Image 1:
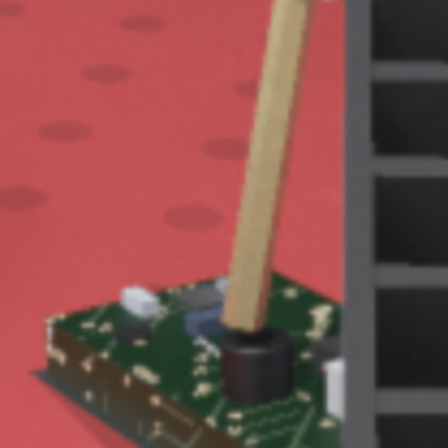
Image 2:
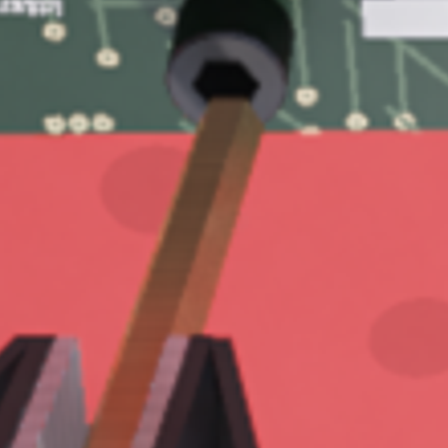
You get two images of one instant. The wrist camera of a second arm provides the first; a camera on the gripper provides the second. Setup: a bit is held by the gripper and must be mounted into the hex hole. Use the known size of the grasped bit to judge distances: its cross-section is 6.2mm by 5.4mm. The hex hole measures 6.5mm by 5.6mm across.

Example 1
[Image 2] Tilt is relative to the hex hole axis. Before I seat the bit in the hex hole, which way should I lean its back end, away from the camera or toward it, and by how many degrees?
Away from the camera, by 13 degrees.
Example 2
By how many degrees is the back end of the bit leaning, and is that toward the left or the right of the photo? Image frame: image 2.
4°, toward the left.
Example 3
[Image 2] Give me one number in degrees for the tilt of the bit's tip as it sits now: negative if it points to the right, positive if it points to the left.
-4°
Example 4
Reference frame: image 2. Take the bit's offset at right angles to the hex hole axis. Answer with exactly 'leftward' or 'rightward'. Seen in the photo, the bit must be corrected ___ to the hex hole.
leftward
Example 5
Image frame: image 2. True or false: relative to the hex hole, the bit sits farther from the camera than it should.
True
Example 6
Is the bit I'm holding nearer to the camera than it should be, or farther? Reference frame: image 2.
It's farther than it should be.
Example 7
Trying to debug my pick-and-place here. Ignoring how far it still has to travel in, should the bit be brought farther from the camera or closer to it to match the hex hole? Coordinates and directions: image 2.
Closer
